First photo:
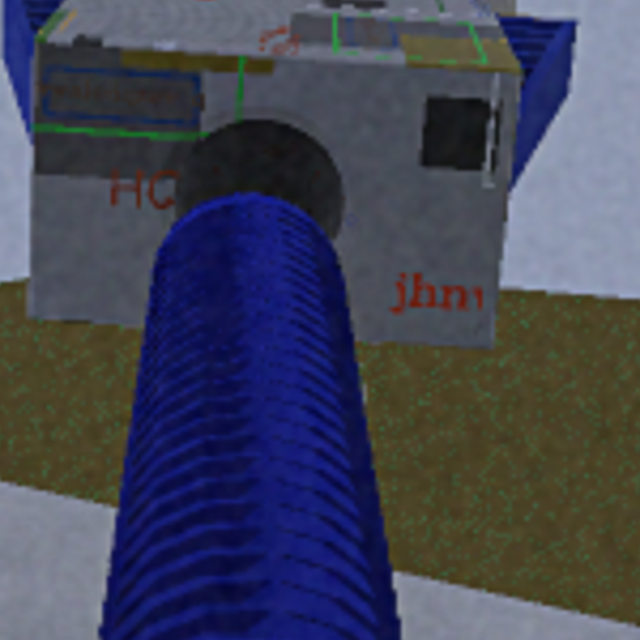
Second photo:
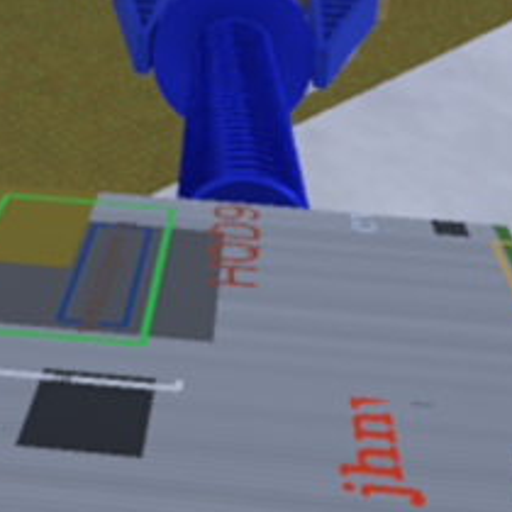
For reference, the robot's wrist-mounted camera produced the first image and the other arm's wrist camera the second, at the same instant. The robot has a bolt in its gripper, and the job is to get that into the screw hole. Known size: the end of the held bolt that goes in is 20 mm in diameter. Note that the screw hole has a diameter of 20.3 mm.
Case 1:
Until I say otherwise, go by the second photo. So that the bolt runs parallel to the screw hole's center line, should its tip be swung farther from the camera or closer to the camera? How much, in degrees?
farther, 1°
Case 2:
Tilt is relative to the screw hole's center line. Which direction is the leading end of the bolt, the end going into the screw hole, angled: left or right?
right
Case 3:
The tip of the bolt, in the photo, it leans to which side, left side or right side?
right
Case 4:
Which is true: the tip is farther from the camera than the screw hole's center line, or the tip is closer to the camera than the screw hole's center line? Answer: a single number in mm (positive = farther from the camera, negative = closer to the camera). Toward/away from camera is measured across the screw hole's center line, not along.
0
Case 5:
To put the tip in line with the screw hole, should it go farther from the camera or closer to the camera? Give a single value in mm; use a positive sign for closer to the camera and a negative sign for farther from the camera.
0
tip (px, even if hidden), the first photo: [246, 281]
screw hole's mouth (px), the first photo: [258, 207]
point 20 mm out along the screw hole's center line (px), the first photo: [250, 262]
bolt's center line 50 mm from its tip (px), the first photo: [249, 523]
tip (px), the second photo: [244, 241]
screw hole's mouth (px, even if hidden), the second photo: [236, 352]
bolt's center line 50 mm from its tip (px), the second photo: [237, 121]
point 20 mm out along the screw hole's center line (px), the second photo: [241, 264]
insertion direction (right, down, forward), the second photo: [-0.07, 0.30, -0.95]
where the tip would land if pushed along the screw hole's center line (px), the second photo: [238, 351]
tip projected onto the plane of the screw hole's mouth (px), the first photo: [257, 206]
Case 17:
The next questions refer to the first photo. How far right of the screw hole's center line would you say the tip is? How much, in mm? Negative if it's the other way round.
0
